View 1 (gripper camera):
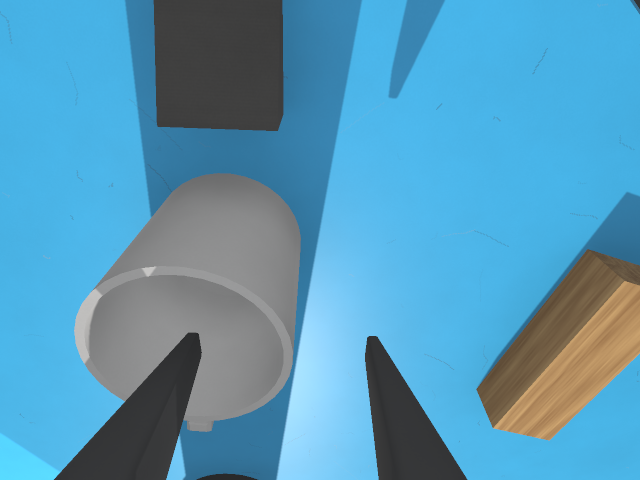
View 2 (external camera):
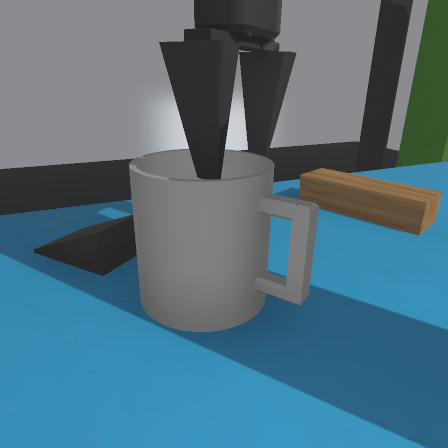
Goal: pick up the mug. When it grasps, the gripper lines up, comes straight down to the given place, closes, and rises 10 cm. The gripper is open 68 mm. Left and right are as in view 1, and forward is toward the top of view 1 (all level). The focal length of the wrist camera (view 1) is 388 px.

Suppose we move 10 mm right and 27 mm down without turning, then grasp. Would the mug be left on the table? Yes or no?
No

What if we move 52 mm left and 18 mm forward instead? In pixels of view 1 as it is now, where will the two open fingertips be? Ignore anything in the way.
(58, 309) and (235, 313)

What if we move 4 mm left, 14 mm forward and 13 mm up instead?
(174, 340) and (361, 344)

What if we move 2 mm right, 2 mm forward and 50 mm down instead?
(227, 269) and (358, 272)

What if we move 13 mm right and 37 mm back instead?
(241, 402) and (389, 405)

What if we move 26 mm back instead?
(209, 386) and (362, 389)

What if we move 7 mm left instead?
(182, 343) and (348, 346)

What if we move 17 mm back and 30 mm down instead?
(221, 322) and (357, 325)
